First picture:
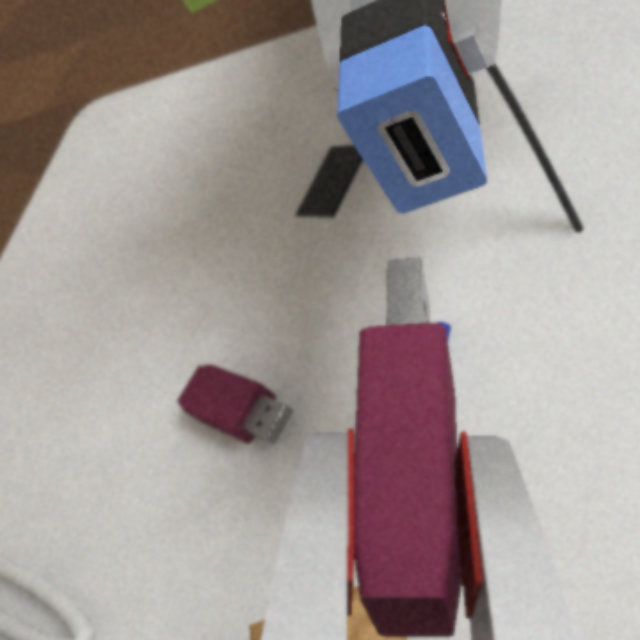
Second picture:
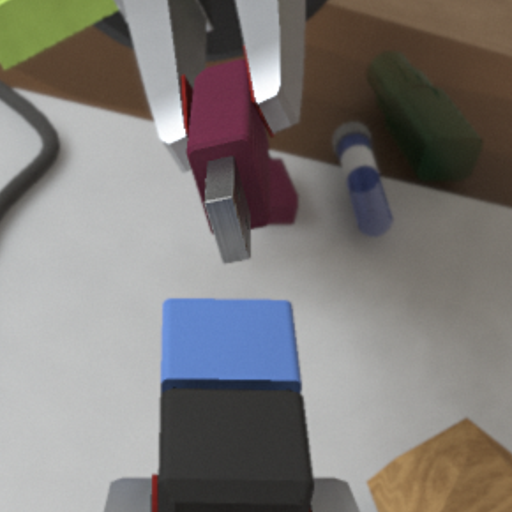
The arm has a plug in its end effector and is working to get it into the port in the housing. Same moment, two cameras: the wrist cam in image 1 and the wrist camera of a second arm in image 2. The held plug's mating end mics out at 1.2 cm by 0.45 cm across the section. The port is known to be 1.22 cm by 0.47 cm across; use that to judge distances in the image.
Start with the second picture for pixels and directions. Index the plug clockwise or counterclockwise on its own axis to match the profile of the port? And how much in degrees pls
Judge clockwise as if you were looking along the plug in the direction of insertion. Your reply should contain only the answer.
17° counterclockwise

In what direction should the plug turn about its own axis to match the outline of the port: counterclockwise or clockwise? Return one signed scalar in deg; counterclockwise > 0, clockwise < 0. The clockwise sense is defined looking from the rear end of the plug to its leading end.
17

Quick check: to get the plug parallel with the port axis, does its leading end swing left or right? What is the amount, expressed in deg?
3° right

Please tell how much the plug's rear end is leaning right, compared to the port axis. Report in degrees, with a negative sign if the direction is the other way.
3

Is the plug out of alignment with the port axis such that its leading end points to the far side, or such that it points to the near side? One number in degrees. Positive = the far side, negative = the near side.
-4

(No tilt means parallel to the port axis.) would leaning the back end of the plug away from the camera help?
no

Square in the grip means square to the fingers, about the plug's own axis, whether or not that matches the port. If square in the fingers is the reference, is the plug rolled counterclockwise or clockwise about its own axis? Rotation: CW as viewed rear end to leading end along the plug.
counterclockwise

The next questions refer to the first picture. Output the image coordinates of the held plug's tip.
(409, 284)

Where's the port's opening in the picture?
(414, 150)

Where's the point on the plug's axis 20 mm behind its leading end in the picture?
(409, 416)

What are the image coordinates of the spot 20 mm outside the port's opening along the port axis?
(419, 242)

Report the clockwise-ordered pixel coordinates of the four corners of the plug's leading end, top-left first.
(386, 258), (421, 255), (430, 308), (398, 310)

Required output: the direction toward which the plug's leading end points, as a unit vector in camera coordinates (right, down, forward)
[0.05, -0.81, 0.59]

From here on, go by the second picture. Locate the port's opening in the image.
(222, 363)

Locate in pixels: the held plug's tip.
(227, 231)

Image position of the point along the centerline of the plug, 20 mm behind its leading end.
(230, 163)

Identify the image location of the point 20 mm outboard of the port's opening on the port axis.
(218, 263)

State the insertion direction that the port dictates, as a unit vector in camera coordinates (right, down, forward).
[-0.02, 0.73, -0.68]

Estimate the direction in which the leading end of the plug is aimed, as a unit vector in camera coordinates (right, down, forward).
[-0.08, 0.68, -0.73]

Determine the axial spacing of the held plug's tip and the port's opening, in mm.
27.3

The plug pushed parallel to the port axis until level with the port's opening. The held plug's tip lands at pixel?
(235, 363)

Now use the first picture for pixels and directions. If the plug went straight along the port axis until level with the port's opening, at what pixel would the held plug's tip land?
(404, 153)
